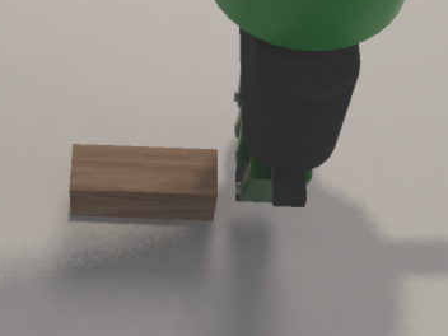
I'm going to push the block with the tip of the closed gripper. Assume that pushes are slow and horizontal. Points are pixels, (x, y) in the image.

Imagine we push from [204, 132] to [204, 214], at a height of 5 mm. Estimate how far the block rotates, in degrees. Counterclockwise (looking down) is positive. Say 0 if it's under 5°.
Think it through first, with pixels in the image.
In the image, it goes mostly down.
The center of mass is at [143, 182]. Projected to the push's height, it's at [142, 189].
The push's line passes right of the center of mass.
Pushing down, right of the center of mass, turns it clockwise.
Answer: -48
